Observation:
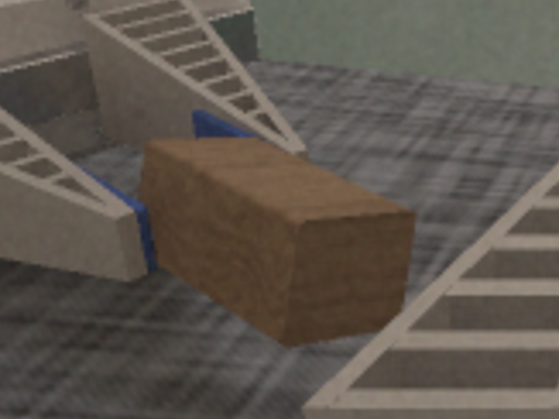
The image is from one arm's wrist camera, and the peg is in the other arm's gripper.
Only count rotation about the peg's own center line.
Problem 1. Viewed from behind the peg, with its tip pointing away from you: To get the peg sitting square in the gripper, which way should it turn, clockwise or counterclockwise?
clockwise

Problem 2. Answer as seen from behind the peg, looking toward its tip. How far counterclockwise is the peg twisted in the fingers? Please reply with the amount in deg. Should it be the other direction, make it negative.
17

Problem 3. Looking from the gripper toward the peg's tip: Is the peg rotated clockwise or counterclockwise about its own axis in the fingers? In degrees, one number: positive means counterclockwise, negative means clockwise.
17
